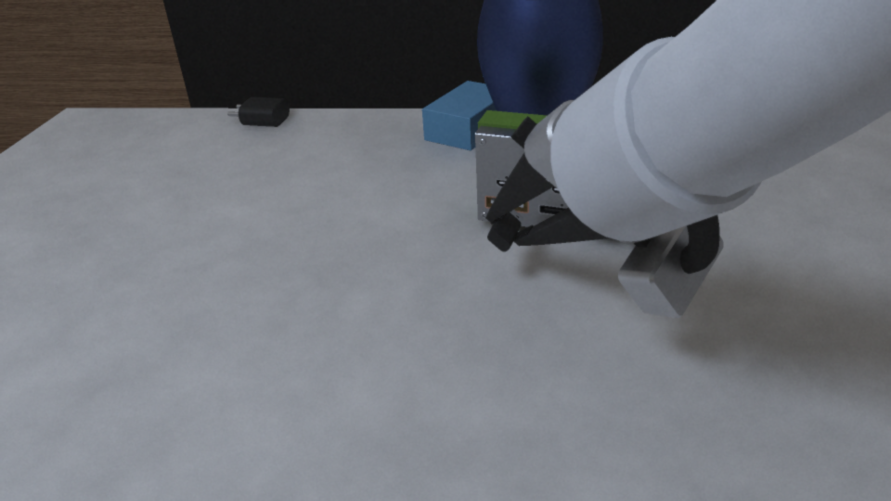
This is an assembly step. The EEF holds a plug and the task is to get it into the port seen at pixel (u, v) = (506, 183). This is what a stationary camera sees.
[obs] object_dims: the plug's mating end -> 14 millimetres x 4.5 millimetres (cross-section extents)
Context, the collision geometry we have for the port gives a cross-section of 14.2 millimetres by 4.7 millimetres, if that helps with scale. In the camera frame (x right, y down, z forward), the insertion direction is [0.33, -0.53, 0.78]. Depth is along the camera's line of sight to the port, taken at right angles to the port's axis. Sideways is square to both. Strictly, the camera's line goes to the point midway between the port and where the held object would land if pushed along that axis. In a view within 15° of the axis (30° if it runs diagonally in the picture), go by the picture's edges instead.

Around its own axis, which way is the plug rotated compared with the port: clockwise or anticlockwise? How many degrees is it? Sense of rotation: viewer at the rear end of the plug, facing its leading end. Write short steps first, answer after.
Across its leading end, its midline runs from (505, 205) to (521, 219)
Matched to the port, that would run from (503, 211) to (523, 213)
So it's rolled about 40° clockwise
So: Clockwise, 40°
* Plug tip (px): (513, 212)
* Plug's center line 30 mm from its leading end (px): (501, 235)
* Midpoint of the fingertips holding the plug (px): (504, 228)
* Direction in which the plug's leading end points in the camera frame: [0.31, -0.52, 0.79]
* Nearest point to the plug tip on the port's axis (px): (493, 206)
